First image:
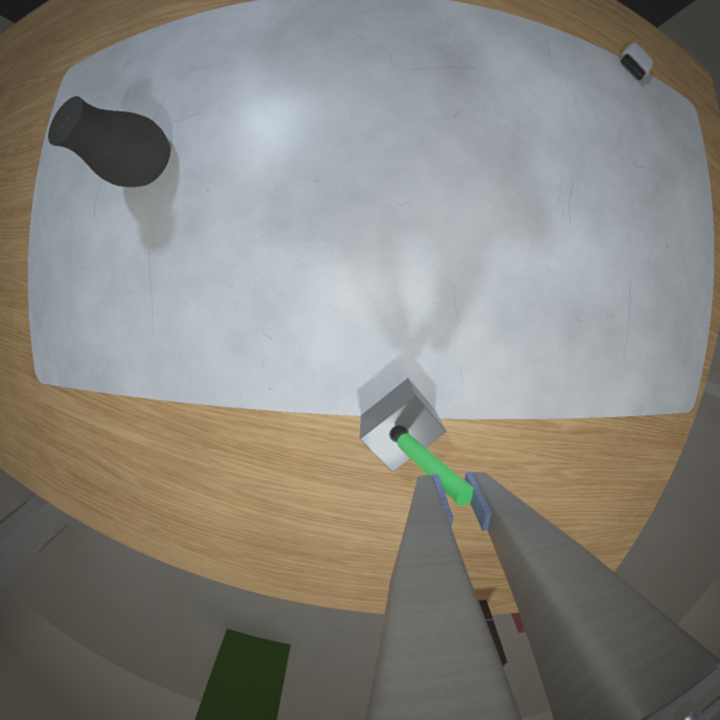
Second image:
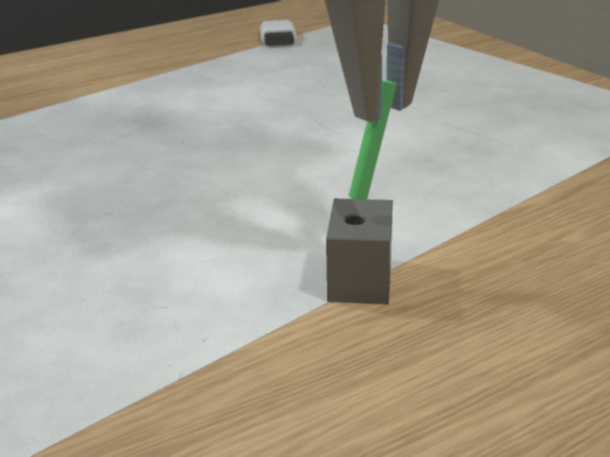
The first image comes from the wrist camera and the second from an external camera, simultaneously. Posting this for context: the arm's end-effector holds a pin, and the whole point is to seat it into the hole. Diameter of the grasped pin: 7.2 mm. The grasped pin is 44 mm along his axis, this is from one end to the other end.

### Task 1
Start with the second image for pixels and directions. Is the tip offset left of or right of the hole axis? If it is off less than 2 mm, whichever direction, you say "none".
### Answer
none

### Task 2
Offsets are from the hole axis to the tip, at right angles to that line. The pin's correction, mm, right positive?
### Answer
-0.9 mm

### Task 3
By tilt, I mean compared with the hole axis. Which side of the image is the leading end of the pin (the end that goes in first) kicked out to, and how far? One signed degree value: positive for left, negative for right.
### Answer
14°

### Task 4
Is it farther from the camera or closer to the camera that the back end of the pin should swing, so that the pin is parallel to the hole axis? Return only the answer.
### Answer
Closer

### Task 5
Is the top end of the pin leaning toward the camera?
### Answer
No

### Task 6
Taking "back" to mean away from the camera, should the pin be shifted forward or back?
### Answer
forward

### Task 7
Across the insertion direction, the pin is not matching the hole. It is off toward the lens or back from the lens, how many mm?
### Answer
Back from the lens, 1.5 mm.
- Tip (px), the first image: (405, 441)
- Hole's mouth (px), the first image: (399, 434)
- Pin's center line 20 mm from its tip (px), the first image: (428, 463)
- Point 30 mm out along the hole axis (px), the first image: (406, 469)
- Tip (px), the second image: (357, 197)
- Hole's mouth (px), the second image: (355, 219)
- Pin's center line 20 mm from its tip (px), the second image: (370, 145)
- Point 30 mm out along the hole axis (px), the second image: (355, 145)
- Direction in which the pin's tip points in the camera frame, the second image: [-0.22, 0.94, 0.27]
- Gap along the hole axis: 8.2 mm
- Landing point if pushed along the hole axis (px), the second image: (357, 217)
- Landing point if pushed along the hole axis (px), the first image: (403, 433)

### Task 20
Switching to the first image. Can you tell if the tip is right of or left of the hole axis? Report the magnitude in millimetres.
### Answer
1.8 mm right

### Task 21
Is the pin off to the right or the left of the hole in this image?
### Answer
The right
